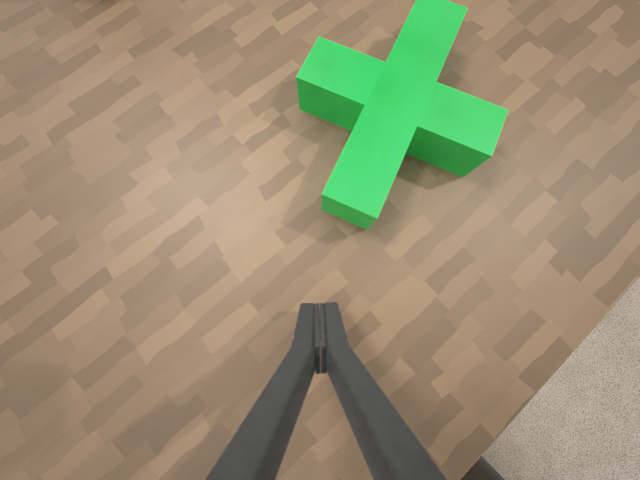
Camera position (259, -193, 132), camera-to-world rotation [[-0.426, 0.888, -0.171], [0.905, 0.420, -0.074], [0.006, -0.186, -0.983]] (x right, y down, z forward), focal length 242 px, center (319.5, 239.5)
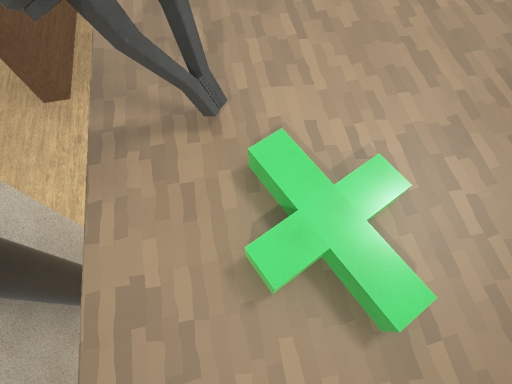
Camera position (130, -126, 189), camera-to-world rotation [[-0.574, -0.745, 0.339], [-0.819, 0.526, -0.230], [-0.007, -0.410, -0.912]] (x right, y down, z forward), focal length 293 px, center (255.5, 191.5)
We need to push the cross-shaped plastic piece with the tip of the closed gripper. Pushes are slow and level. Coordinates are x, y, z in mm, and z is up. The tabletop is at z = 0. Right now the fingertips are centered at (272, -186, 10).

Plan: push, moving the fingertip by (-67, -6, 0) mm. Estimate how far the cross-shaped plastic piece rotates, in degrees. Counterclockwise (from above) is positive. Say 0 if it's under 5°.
0
